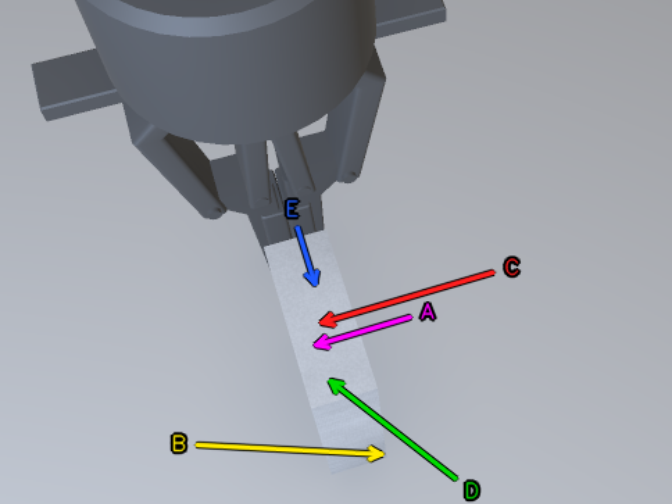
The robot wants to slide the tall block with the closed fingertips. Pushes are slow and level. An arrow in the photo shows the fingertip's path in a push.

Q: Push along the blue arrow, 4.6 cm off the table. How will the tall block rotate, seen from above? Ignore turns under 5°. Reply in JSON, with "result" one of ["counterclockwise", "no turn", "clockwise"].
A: {"result": "no turn"}
